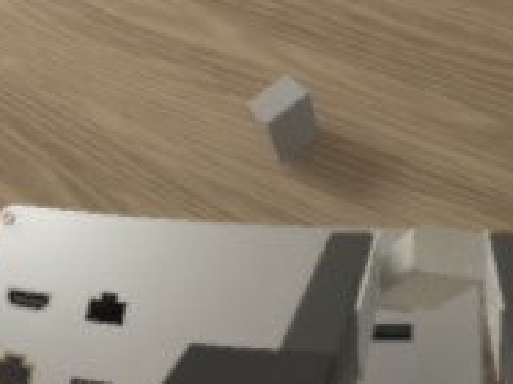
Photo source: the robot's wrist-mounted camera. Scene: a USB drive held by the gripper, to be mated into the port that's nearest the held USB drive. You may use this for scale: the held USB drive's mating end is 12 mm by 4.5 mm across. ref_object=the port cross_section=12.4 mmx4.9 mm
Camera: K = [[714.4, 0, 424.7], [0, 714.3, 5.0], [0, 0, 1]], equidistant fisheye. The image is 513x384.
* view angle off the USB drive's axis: 25°
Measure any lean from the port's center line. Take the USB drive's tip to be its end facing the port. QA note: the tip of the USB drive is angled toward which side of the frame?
Left
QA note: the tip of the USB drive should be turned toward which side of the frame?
Right
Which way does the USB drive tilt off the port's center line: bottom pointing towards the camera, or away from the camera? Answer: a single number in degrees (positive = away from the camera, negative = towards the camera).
8
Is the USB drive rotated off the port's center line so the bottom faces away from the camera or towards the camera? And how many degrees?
away, 8°
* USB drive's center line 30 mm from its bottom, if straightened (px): [374, 250]
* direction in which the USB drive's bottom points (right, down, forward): [-0.39, 0.59, 0.71]
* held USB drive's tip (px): [385, 300]
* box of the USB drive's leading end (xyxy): [359, 287, 410, 313]
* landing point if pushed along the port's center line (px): [392, 332]
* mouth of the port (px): [388, 332]
